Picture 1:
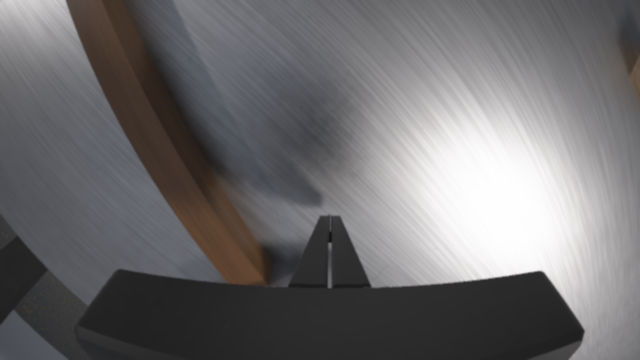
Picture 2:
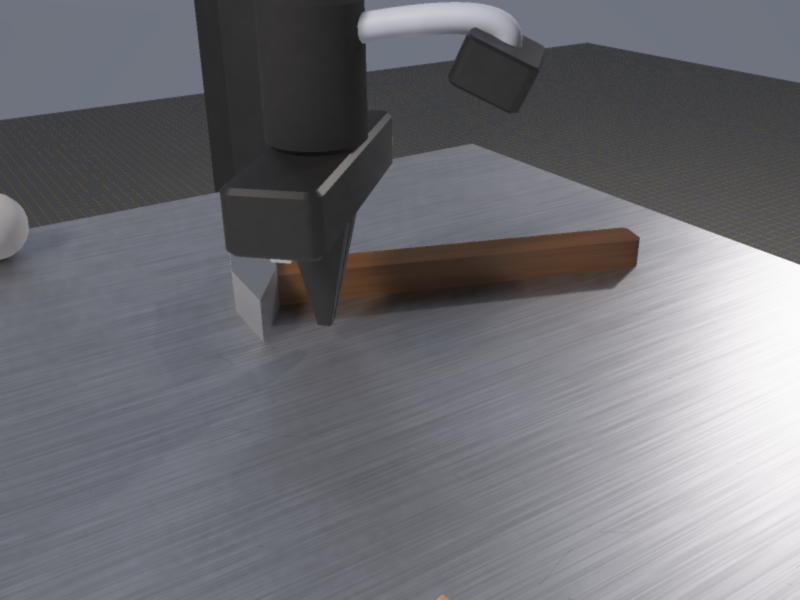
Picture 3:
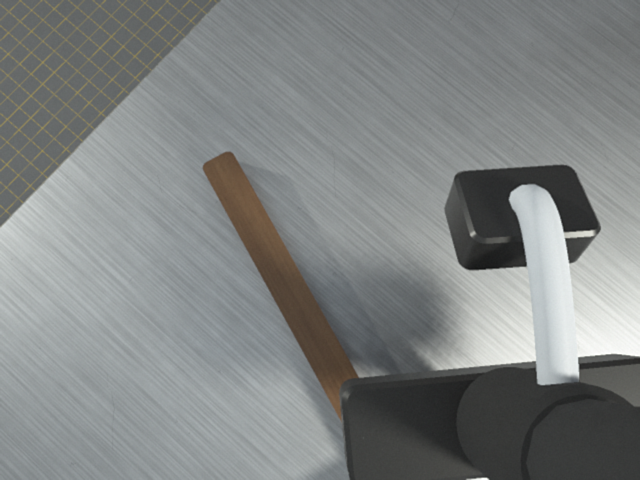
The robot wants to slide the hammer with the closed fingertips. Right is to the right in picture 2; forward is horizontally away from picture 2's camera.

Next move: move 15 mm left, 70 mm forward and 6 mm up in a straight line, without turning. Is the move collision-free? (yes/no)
no
